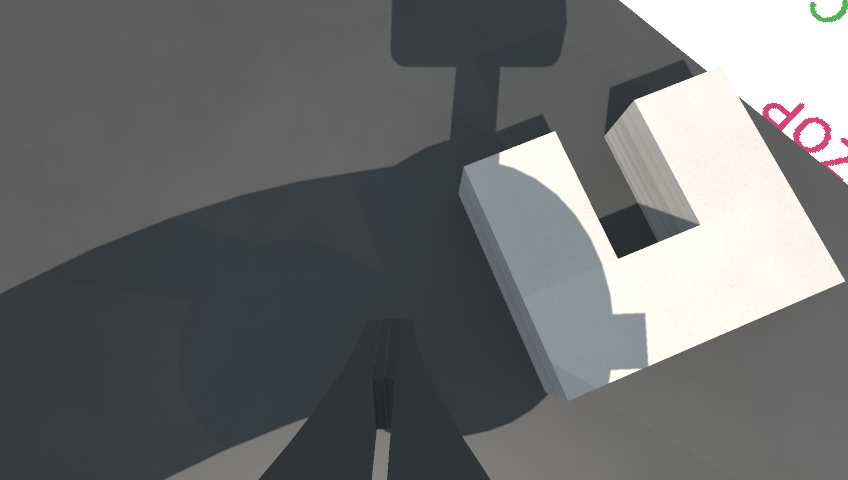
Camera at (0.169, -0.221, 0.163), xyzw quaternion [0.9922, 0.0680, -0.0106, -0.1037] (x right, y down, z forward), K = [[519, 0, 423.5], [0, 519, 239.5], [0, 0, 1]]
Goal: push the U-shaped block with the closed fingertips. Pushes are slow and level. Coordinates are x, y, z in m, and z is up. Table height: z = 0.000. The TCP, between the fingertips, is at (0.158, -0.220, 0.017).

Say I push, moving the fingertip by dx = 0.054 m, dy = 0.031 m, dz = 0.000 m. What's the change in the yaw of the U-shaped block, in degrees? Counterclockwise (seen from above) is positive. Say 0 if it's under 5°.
0
